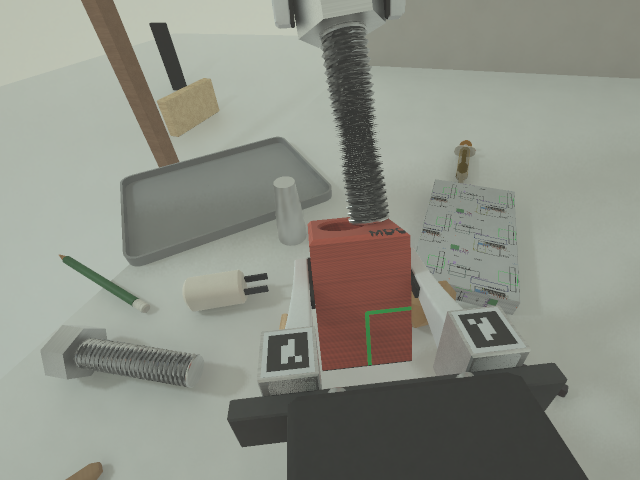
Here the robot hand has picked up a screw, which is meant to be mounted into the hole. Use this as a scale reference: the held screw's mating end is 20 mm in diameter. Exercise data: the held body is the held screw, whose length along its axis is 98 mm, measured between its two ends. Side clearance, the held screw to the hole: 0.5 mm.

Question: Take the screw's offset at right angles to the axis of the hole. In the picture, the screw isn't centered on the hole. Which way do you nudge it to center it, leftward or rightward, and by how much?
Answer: Leftward, 13 mm
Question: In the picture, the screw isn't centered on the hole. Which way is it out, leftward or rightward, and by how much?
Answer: Rightward, 13 mm
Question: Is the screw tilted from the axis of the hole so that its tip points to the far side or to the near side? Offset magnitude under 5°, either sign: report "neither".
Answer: neither
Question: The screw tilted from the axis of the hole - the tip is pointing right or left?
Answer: right
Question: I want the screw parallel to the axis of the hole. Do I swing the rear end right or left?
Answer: right
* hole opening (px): (341, 224)
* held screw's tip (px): (369, 220)
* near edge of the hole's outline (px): (340, 230)
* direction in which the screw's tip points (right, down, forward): [0.18, 0.94, 0.28]
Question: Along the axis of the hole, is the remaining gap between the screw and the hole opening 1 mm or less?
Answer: yes
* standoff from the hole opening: 1 mm
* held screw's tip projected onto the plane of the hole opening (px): (369, 221)
